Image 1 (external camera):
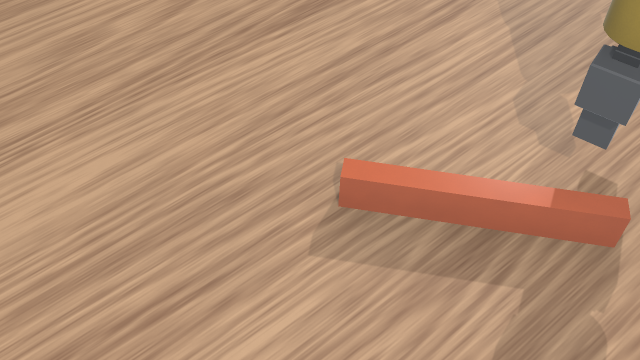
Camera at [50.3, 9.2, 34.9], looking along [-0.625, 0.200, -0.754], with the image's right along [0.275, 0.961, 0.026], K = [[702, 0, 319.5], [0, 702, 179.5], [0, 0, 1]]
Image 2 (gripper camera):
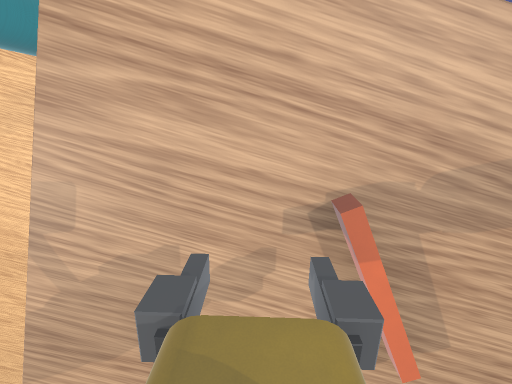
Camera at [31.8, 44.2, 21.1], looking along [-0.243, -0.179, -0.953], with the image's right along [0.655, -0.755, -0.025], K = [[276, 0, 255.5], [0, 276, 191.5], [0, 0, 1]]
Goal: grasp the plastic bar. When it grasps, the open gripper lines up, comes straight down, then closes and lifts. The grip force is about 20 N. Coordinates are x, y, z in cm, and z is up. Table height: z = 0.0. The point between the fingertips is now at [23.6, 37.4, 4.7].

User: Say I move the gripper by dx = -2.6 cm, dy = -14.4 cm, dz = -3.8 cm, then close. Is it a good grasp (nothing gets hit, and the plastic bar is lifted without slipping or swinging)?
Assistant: No.

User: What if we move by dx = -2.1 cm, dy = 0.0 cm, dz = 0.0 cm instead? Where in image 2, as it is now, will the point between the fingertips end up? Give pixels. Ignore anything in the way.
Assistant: [239, 288]

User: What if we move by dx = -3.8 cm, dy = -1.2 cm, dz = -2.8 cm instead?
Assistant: [240, 288]
